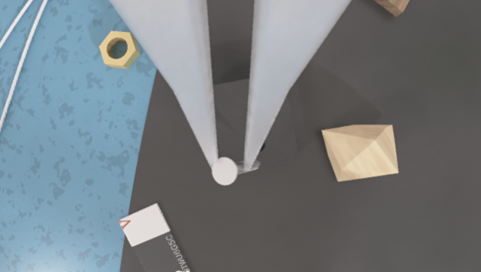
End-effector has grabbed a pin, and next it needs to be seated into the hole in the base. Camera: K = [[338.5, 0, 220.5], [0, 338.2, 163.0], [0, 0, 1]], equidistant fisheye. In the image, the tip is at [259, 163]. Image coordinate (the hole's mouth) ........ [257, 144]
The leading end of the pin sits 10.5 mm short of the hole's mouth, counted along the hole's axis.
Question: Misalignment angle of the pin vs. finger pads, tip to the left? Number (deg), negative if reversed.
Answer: -26
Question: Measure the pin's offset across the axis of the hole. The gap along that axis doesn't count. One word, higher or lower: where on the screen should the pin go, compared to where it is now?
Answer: higher
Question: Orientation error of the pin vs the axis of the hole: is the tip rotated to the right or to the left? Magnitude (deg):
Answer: right, 26°
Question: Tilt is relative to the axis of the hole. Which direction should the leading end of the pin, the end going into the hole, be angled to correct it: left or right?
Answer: left
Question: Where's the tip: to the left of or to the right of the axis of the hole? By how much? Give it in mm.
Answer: 0 mm
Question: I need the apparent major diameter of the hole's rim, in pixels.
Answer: 15 px
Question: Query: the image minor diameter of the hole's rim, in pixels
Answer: 15 px
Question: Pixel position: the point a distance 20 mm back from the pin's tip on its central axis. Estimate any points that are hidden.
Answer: [243, 166]
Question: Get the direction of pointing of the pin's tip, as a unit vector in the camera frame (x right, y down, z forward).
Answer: [0.46, -0.08, 0.88]
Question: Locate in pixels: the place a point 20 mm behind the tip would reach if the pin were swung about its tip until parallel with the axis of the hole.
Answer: [263, 167]
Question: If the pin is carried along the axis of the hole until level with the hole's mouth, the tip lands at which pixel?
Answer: [258, 161]
